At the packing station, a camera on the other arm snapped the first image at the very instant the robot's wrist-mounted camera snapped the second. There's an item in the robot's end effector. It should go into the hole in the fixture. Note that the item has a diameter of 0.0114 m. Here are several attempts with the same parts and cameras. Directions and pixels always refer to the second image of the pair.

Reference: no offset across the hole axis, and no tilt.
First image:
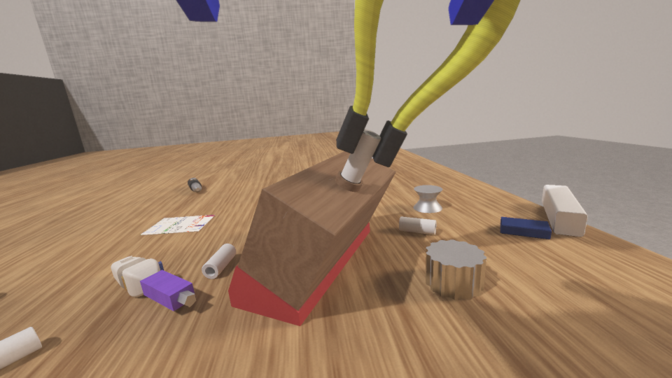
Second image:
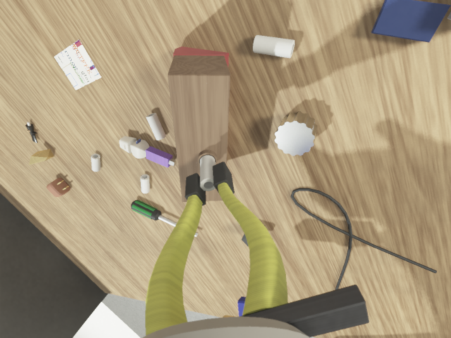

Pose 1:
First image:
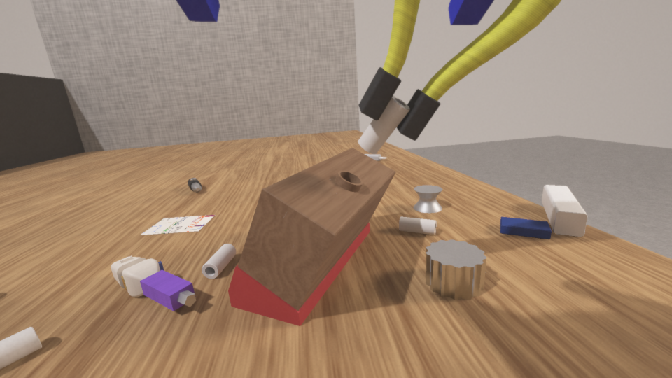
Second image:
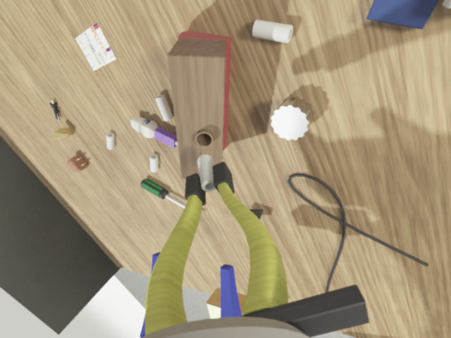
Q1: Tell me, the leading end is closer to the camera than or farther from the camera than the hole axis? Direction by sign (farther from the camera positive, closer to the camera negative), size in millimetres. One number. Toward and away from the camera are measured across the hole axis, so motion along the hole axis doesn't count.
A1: +4

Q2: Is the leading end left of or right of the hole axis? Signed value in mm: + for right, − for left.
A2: +3

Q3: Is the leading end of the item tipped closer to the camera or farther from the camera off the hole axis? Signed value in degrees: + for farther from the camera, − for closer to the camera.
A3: -1

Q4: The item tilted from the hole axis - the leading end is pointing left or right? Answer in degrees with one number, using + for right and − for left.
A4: -11
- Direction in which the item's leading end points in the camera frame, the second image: [-0.18, -0.67, 0.72]
